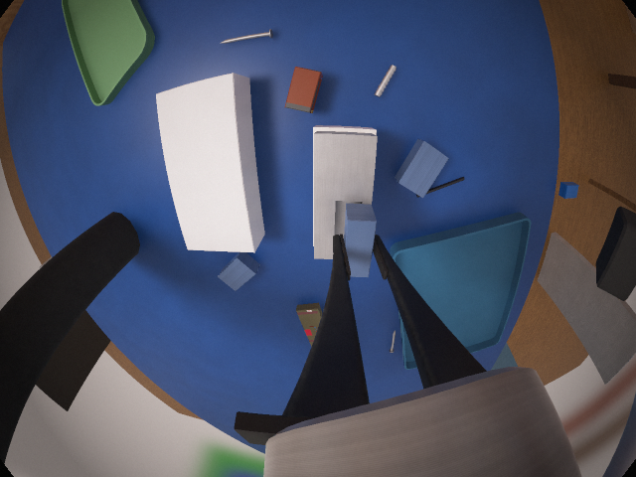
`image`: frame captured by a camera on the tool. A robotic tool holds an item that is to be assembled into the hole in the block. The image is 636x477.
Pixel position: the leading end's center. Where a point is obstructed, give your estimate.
[356, 230]
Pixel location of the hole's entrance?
[347, 228]
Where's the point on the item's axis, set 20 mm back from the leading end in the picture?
[358, 247]
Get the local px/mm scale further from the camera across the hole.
1.3
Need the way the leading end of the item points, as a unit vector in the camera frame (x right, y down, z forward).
[0.08, -0.50, 0.86]
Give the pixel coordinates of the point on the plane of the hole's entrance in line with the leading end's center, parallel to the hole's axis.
[355, 227]
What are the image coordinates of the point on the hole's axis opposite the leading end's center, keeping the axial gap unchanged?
[347, 232]
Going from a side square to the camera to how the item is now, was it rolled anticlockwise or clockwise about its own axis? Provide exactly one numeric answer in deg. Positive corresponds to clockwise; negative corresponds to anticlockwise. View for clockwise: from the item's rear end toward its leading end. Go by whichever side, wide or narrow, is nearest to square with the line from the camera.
11
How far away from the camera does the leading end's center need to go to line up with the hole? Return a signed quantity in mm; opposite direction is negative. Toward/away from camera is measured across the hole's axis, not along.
0.5
